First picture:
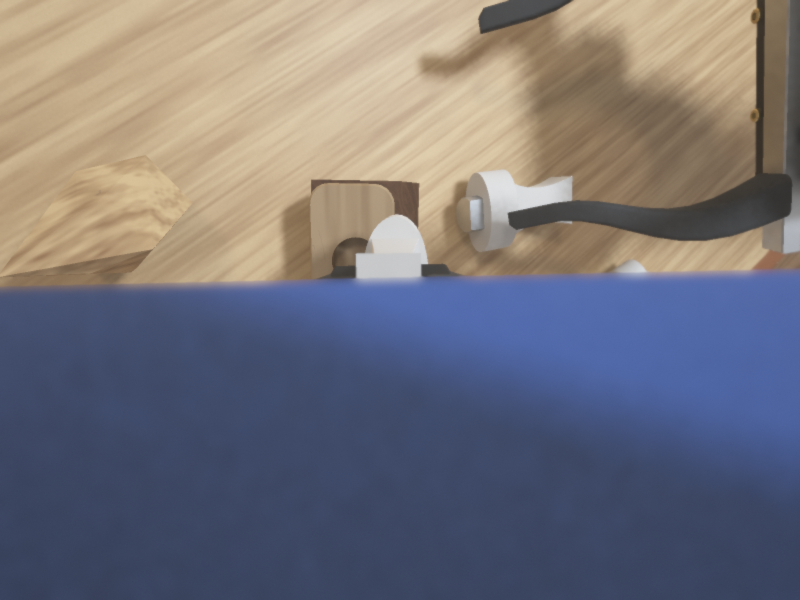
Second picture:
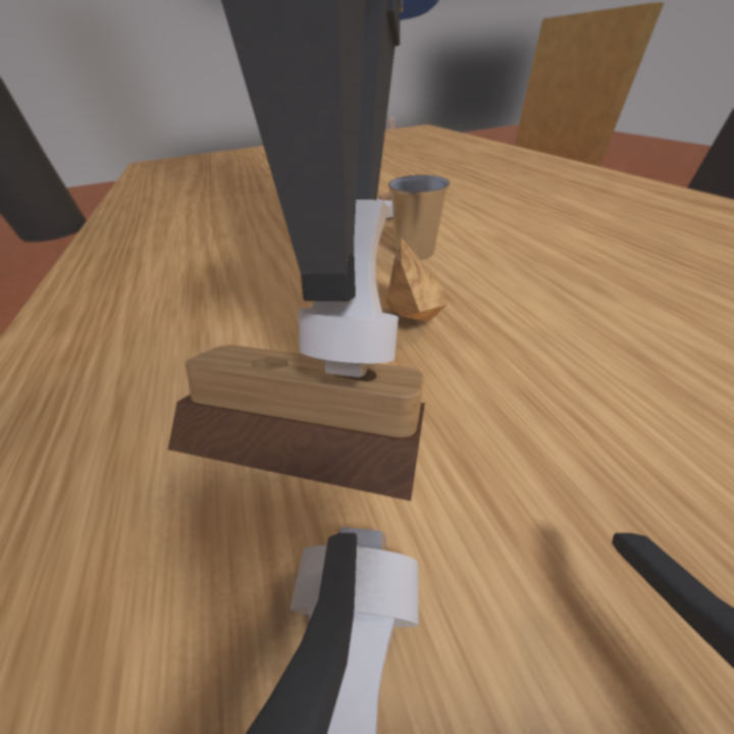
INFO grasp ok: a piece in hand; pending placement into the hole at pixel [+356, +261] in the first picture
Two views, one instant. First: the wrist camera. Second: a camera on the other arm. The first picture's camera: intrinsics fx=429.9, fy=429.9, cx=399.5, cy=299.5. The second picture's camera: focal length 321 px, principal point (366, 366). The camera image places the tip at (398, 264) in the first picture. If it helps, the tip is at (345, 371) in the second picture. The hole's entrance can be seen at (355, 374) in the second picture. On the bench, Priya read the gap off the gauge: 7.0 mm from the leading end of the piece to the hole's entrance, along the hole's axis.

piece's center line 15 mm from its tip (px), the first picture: (396, 272)
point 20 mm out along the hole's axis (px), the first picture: (351, 270)
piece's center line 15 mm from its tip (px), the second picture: (347, 329)
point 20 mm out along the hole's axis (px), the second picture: (357, 325)
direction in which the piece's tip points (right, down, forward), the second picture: [-0.05, 0.95, 0.31]
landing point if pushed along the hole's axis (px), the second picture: (345, 389)
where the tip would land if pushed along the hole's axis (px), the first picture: (397, 261)

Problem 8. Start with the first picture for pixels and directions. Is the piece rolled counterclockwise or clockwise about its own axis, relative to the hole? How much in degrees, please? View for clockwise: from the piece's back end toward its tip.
1.9° counterclockwise

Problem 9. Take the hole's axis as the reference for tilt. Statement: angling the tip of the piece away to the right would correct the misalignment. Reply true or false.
false

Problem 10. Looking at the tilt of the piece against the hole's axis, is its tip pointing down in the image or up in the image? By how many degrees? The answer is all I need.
0.2° up
